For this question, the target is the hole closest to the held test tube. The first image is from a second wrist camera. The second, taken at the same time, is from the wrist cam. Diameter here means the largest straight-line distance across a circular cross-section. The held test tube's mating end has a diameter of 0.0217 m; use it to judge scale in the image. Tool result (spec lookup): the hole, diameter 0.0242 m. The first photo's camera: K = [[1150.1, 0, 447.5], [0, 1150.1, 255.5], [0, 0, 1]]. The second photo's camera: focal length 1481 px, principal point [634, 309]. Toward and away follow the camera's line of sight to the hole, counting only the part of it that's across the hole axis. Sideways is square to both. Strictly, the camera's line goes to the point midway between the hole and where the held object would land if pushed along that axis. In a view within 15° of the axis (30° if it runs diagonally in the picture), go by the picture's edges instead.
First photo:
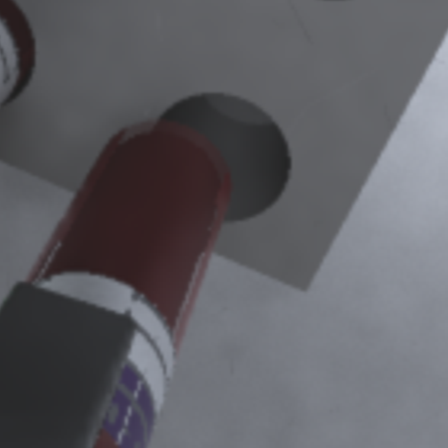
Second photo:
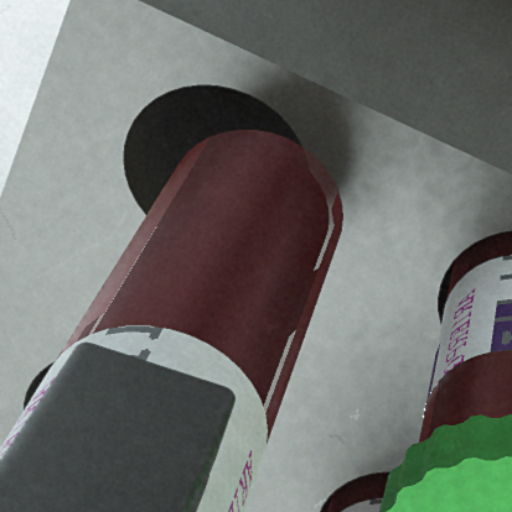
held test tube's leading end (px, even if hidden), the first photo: [165, 179]
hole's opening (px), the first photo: [219, 159]
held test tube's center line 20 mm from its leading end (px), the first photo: [138, 238]
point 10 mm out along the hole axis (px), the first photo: [209, 185]
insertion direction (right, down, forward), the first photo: [-0.02, -0.49, 0.87]
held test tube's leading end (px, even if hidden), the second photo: [258, 206]
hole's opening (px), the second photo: [216, 171]
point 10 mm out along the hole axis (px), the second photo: [198, 204]
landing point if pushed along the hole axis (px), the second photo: [272, 176]
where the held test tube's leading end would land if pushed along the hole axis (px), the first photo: [176, 155]
